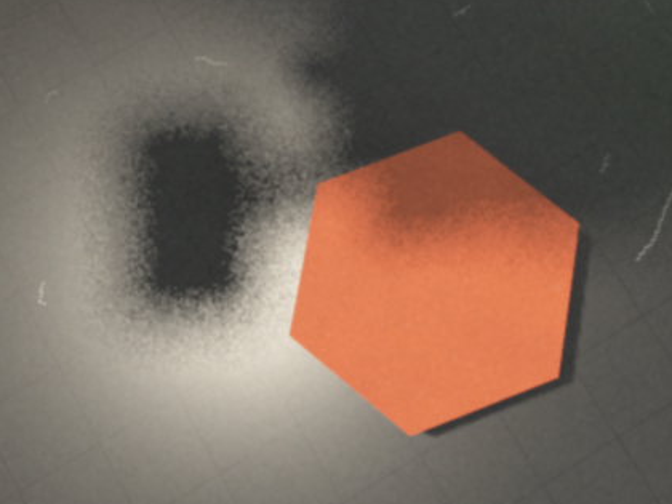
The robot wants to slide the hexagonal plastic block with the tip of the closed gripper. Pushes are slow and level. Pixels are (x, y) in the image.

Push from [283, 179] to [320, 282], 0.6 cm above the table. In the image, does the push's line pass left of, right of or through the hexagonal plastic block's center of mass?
Left of it

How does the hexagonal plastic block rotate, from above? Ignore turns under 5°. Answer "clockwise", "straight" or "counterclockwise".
counterclockwise
